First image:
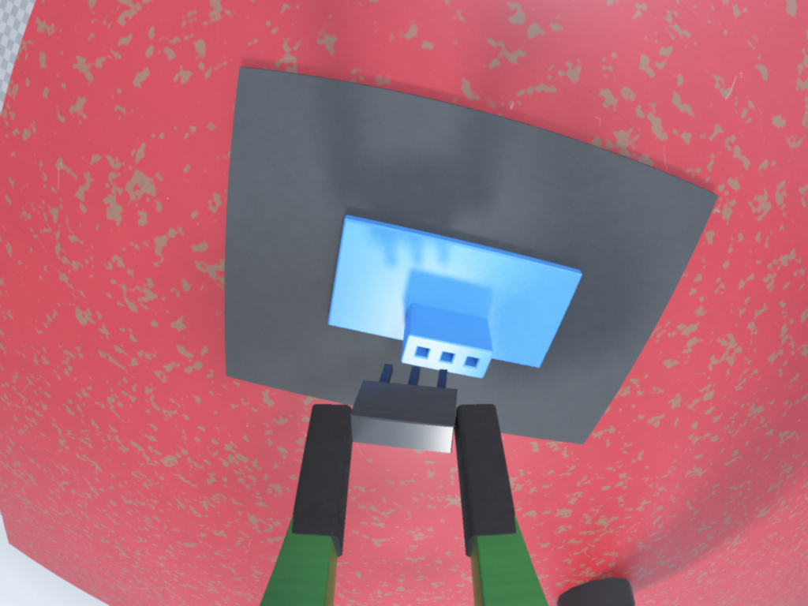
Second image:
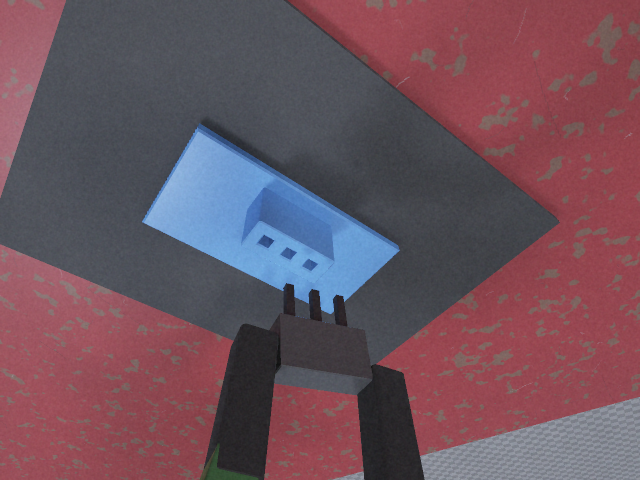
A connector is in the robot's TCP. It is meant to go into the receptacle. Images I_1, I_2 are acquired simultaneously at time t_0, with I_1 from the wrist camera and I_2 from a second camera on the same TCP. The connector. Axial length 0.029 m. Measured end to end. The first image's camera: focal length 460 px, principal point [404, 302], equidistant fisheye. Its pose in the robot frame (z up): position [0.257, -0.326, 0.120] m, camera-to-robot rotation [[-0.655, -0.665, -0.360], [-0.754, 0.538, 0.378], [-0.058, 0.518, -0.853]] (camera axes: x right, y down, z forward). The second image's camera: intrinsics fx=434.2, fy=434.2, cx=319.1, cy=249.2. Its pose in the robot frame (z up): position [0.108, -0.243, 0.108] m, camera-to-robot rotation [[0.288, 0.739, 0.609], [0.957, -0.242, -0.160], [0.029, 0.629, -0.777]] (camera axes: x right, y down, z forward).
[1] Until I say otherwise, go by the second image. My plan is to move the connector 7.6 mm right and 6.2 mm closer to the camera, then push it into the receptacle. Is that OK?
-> Not yet. That move goes the wrong way. Swing the connector's tail end 3 degrees left and 7 degrees closer to the camera, pivoting on its tip. Roll it 12 degrees clockwise, as seen from its tail end. Shift the connector 7.6 mm left and 6.2 mm closer to the camera. Then push it straight in.
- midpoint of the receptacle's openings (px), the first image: [447, 357]
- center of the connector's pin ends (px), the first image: [416, 370]
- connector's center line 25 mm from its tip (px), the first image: [403, 426]
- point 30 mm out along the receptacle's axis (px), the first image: [448, 428]
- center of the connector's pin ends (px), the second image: [313, 292]
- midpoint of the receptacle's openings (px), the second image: [288, 254]
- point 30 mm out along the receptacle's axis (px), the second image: [285, 331]
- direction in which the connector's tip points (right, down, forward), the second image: [-0.07, -0.72, 0.69]
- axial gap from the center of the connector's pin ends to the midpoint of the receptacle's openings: 9.8 mm
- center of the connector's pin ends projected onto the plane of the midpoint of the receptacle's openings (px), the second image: [313, 270]
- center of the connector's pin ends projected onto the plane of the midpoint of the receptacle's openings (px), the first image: [417, 349]
